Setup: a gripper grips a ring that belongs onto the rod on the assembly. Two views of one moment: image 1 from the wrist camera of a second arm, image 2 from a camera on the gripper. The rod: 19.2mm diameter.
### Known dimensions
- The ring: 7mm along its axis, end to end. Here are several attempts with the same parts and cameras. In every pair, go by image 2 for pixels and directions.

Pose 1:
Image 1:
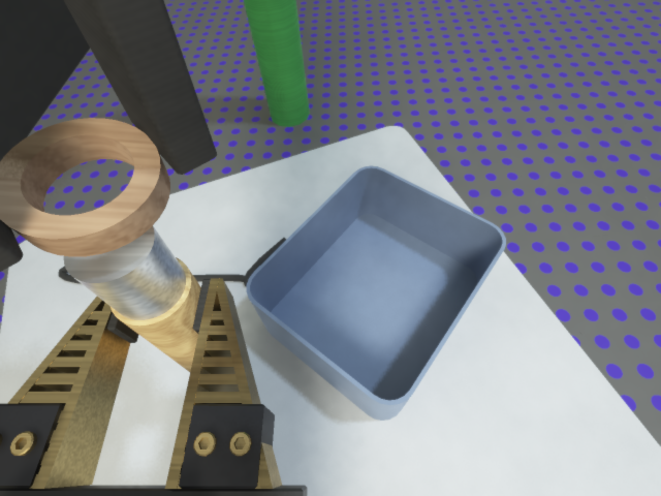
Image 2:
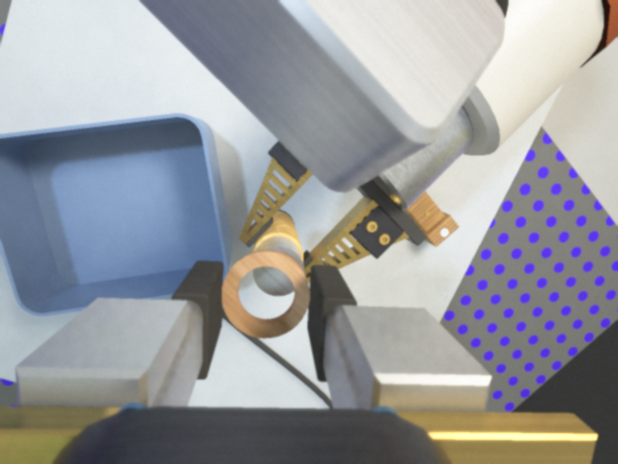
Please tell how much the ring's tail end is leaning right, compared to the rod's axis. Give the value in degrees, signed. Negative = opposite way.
-1
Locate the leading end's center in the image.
[266, 291]
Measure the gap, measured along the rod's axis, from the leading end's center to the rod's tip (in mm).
9.7

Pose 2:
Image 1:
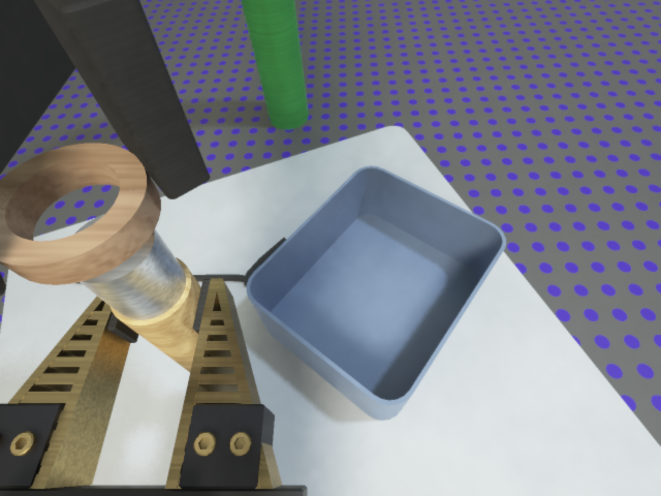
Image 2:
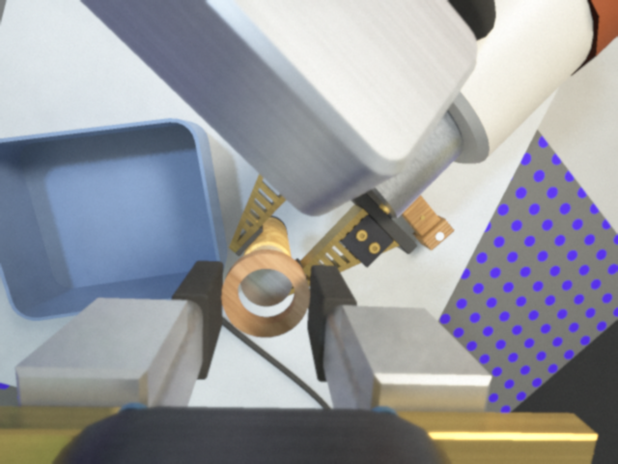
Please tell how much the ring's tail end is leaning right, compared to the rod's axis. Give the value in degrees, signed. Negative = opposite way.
0
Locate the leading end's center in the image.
[266, 290]
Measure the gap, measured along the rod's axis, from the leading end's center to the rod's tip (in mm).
9.0

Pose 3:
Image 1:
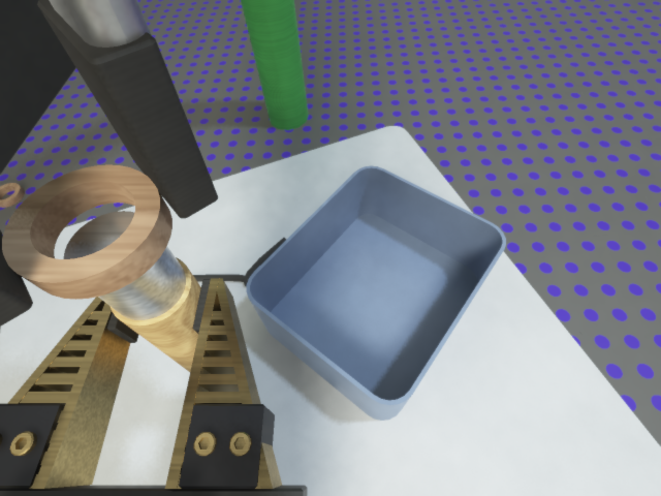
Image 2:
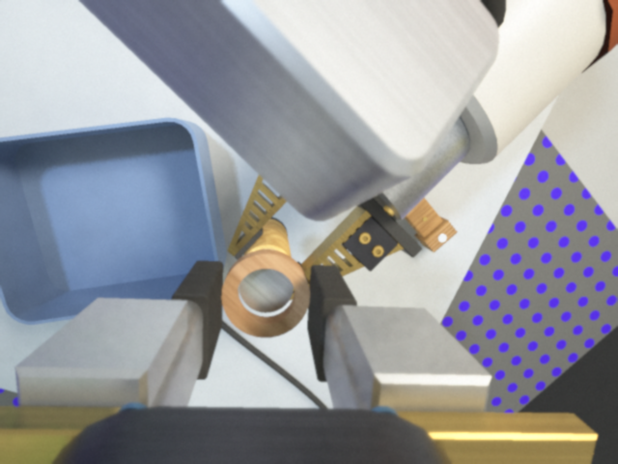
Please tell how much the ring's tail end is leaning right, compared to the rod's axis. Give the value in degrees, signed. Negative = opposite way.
0
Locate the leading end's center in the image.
[266, 290]
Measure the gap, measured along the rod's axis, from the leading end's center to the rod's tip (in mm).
2.8

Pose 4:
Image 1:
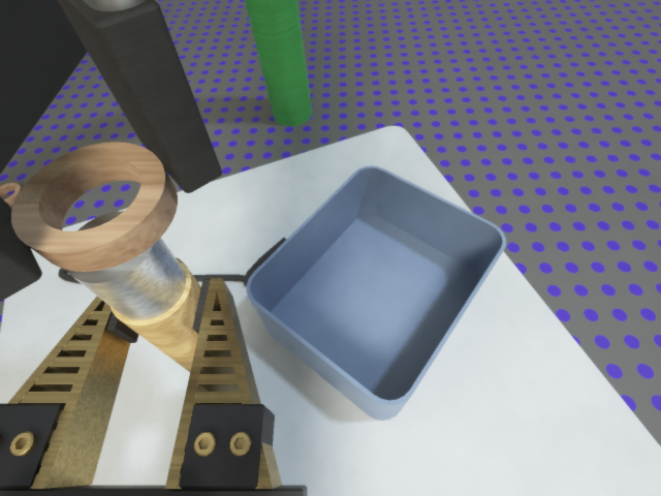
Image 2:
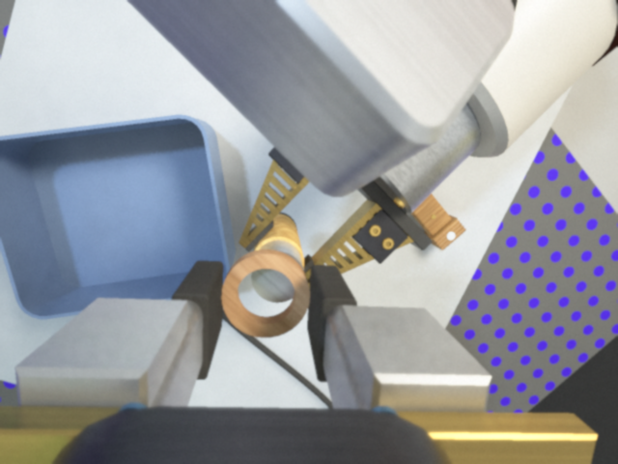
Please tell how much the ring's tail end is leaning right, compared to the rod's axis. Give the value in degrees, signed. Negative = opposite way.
1
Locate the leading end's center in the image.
[266, 290]
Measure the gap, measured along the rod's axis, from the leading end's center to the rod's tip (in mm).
4.8

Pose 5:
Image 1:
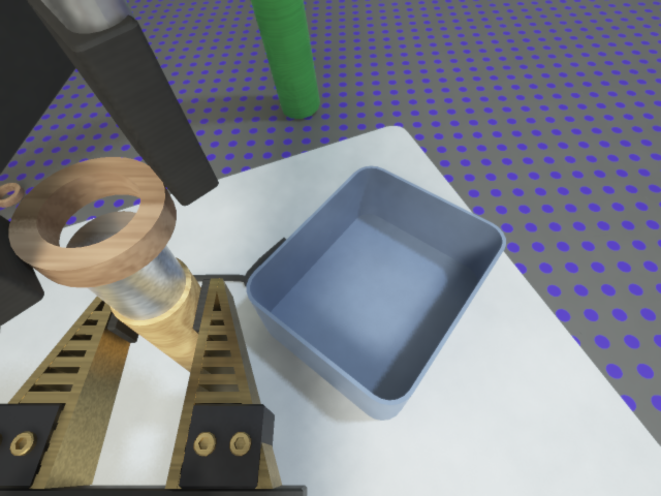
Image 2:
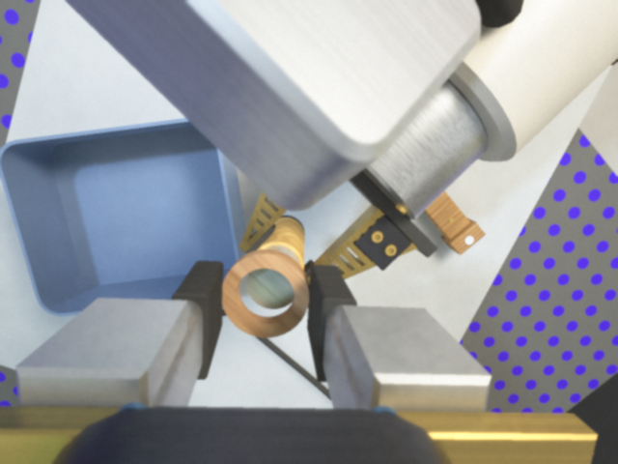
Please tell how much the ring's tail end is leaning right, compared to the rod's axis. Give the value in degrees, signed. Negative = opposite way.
-1
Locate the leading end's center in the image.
[267, 290]
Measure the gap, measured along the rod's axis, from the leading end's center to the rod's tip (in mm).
3.1

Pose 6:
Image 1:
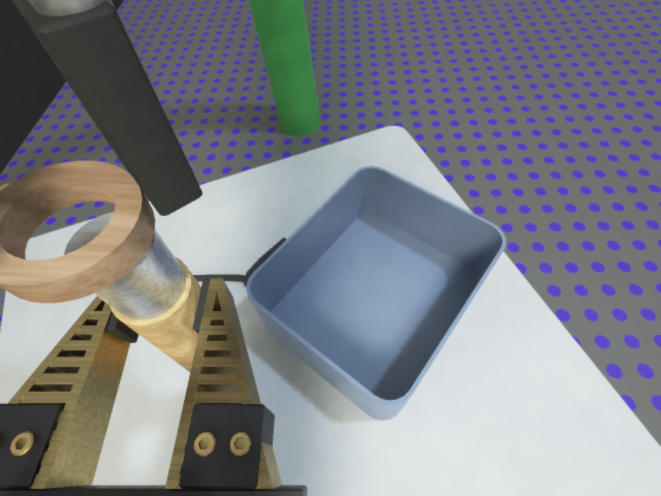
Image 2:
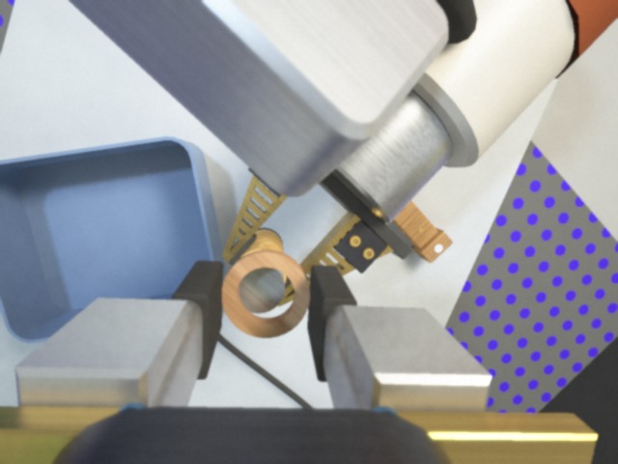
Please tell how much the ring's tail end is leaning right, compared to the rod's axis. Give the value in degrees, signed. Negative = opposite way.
-2
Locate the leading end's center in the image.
[266, 290]
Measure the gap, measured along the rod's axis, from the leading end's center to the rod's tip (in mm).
6.8
